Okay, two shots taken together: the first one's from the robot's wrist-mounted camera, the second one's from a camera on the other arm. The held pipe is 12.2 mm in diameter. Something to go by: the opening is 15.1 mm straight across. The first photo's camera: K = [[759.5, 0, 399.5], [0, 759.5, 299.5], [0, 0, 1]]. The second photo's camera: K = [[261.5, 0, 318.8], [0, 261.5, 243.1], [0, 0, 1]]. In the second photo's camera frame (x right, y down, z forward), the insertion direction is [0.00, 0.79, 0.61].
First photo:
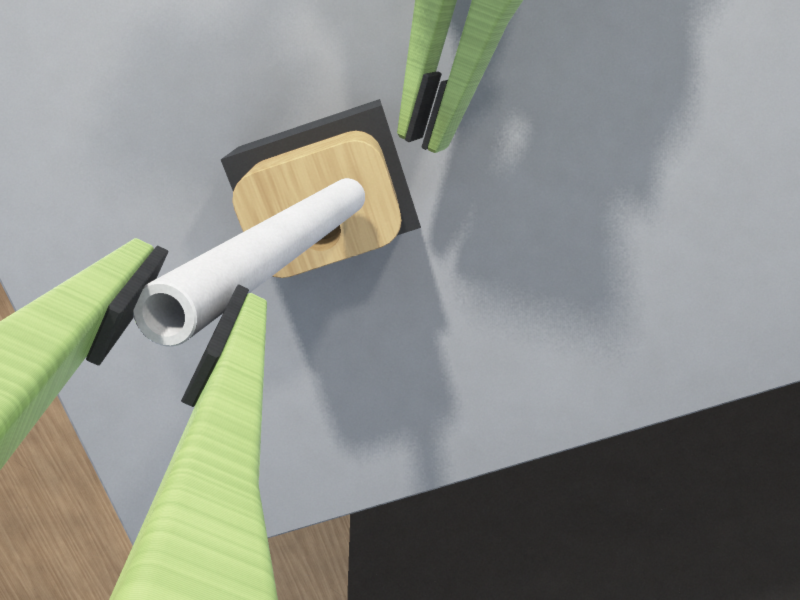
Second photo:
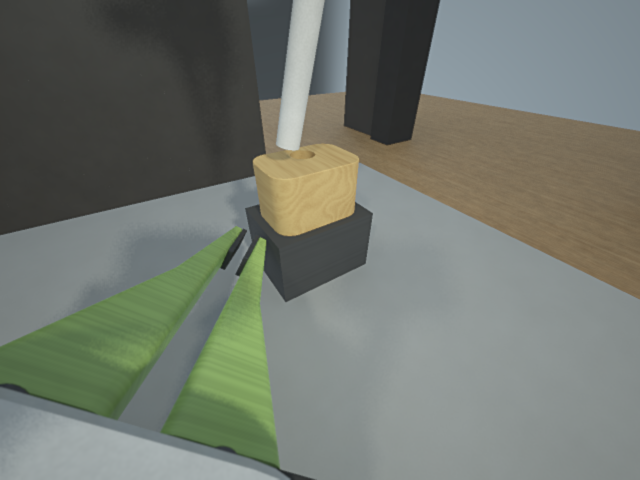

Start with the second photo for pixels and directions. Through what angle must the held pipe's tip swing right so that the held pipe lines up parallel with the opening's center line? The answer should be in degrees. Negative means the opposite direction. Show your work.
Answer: Tip at (287, 146)
50 mm back along its center line: (305, 24)
If it were straight, that would be at (278, 20)
The difference has a component of 26.9 px right
At about 2.46 px/mm, that's 26.9 / 2.46 = 10.9 mm
Its back end leans asin(10.9 / 50) = 13° that way, so its tip points left
Answer: 13

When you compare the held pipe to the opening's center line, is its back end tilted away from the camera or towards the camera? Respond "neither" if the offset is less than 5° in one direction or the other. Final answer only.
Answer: neither

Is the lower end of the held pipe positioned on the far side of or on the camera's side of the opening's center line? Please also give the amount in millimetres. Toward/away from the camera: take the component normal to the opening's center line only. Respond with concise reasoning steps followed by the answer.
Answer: The second photo: tip at (287, 146), opening at (302, 154)
The first photo: tip at (347, 196), opening at (320, 230)
Let g be the gap along the axis, d the offset away from the second photo's camera, and s the offset to the right in the second photo
s ≈ -8.0 mm
In the second photo it looks 4.4 mm out along the axis: 0.95 g + 0.33 d + 0.01 s = 4.4
In the first photo it looks -13.9 mm out along the axis: 0.23 g + 0.97 d + 0.1 s = -13.9
Solving: g = 10.3 mm, d = -15.9 mm
Answer: 15.9 mm to the camera's side
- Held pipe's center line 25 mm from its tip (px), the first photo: (328, 208)
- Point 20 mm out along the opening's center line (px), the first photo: (316, 243)
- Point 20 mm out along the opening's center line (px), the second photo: (301, 118)
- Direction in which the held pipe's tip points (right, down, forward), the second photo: [-0.21, 0.79, 0.57]
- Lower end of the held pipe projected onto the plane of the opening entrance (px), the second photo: (289, 165)
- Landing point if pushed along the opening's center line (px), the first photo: (348, 191)
